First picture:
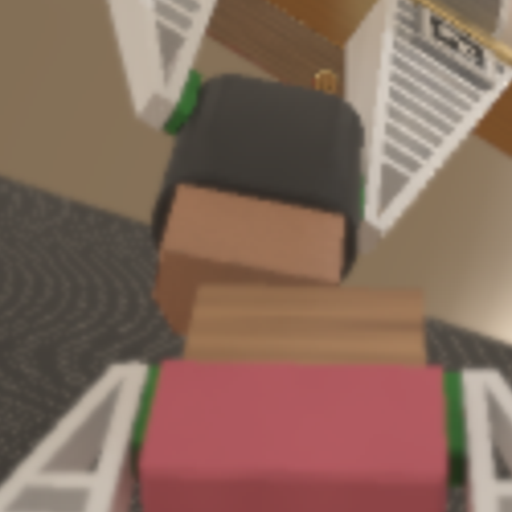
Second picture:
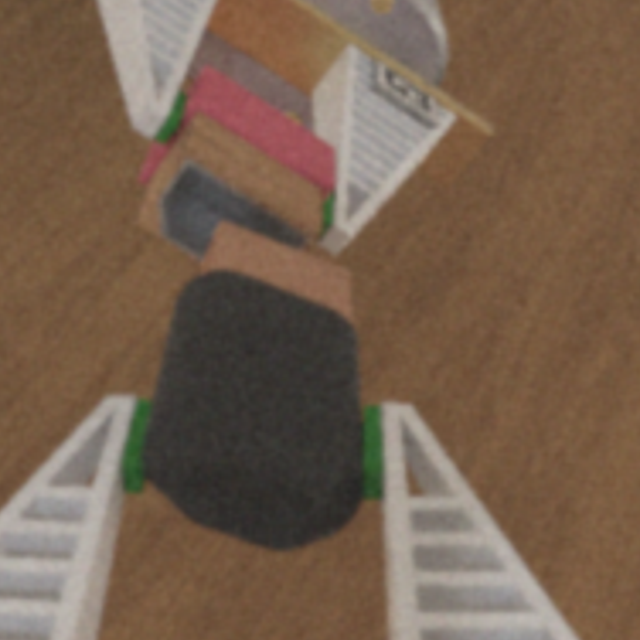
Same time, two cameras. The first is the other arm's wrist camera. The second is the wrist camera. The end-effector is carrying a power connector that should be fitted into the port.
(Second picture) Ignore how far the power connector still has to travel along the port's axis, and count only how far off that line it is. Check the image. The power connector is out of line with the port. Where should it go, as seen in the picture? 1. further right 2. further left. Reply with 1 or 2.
2
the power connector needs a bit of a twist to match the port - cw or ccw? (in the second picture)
cw
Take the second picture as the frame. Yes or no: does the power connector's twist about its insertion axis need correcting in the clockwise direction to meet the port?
Yes
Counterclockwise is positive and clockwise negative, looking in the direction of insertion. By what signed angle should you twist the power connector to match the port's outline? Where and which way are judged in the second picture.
-11°
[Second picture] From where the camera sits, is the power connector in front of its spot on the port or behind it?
behind
